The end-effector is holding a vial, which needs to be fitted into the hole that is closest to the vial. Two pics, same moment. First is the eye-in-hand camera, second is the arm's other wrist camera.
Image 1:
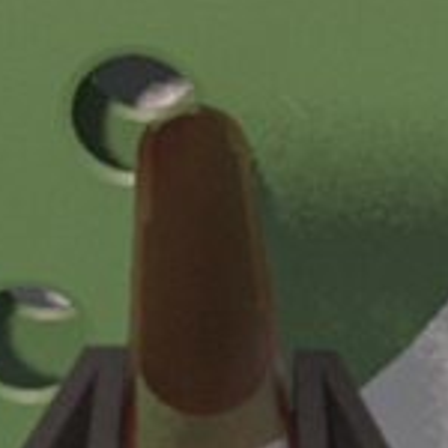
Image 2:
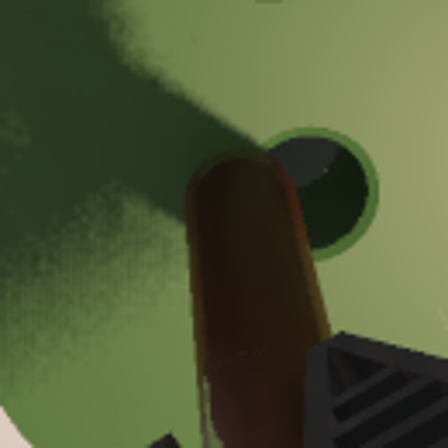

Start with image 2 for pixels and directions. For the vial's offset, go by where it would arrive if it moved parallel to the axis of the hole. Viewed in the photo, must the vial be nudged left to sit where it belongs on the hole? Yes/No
No

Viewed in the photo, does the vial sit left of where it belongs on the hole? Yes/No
Yes

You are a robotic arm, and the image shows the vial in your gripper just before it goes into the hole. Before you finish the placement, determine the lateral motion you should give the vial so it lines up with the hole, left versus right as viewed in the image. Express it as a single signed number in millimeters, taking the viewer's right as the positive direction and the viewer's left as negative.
+9.9 mm

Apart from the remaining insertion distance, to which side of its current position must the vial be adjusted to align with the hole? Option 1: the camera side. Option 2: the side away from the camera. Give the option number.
2

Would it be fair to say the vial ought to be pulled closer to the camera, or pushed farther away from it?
pushed

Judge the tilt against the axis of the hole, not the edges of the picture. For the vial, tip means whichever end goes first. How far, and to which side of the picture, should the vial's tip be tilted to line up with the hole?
2° to the left
